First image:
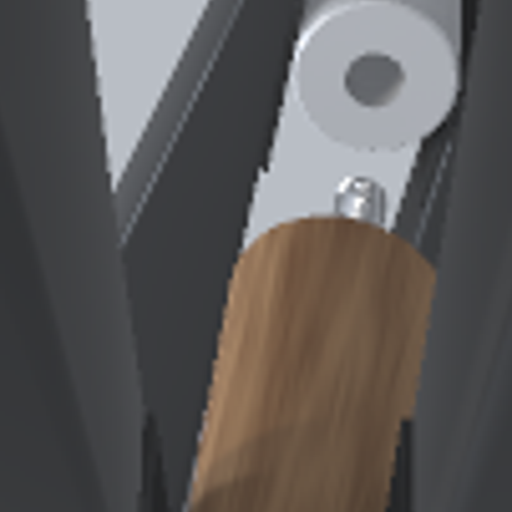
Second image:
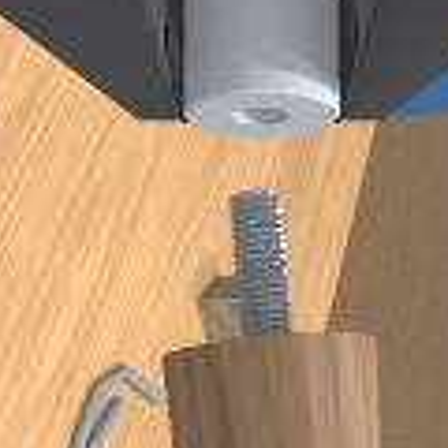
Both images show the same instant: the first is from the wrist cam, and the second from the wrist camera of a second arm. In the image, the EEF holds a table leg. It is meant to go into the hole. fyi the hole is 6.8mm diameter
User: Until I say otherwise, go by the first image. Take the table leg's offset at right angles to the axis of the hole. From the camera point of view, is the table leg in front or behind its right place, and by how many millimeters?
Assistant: Behind, 6.8 mm

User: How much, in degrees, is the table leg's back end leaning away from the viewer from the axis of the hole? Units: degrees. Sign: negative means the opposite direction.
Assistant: 1

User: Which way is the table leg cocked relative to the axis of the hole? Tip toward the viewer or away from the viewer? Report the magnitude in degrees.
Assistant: Toward, 1°
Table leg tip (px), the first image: (362, 198)
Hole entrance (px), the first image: (375, 81)
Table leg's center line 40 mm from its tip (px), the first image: (302, 464)
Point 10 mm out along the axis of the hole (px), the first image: (370, 137)
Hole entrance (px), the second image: (261, 116)
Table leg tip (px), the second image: (254, 195)
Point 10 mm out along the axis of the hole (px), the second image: (262, 197)
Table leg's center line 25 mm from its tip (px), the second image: (275, 422)
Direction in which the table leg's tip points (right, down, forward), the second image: [-0.09, -0.96, 0.27]
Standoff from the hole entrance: 11.4 mm
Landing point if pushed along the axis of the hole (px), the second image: (253, 98)
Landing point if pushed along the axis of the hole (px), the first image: (368, 134)
